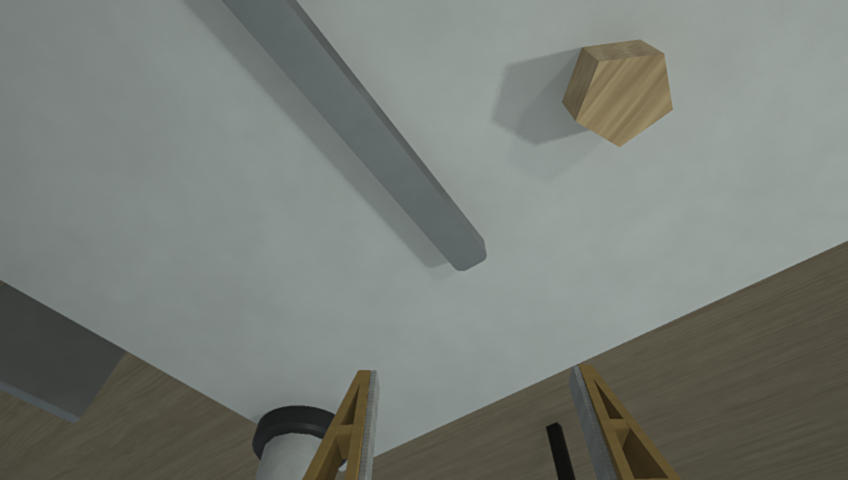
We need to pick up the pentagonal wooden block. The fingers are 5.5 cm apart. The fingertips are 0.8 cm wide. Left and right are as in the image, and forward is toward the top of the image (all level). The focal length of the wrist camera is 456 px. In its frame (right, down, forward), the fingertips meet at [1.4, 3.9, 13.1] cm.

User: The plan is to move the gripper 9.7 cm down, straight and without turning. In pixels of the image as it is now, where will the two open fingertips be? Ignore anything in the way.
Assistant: [395, 204] and [515, 200]

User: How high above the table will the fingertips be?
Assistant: 6.7 cm

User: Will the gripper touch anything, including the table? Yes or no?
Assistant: No
